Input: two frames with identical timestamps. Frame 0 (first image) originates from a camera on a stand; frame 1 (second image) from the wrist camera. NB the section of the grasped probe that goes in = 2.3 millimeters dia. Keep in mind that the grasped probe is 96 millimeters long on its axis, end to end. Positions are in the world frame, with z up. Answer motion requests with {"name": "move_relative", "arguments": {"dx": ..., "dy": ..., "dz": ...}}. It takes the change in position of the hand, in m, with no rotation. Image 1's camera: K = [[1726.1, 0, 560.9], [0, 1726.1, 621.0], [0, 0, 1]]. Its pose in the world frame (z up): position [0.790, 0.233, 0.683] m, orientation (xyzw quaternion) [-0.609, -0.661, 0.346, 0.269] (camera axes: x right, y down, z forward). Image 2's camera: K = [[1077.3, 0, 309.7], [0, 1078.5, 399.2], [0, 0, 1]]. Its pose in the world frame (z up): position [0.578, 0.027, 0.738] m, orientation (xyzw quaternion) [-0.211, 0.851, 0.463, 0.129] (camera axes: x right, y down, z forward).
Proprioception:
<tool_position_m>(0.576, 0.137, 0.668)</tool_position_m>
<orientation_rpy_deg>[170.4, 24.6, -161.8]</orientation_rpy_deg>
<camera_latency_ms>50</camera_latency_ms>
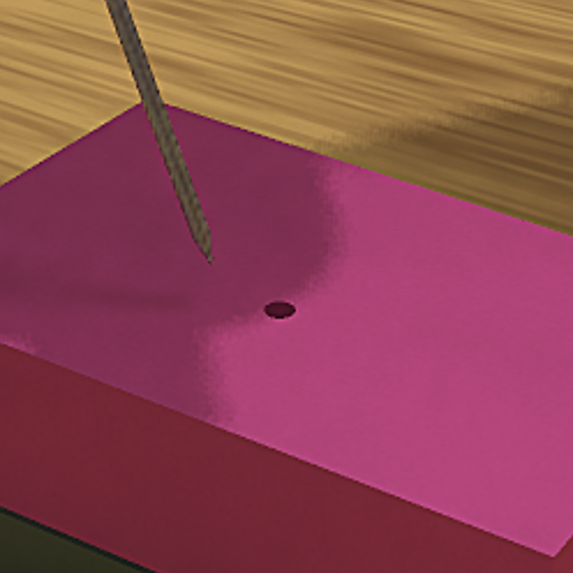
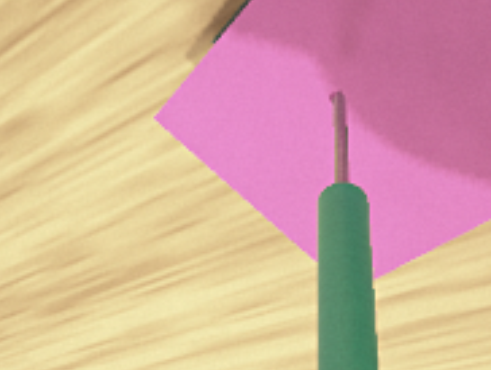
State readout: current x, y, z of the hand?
(0.576, 0.137, 0.668)
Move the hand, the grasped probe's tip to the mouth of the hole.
{"name": "move_relative", "arguments": {"dx": 0.001, "dy": 0.008, "dz": -0.006}}
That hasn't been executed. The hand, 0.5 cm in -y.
{"name": "move_relative", "arguments": {"dx": 0.000, "dy": -0.005, "dz": 0.000}}
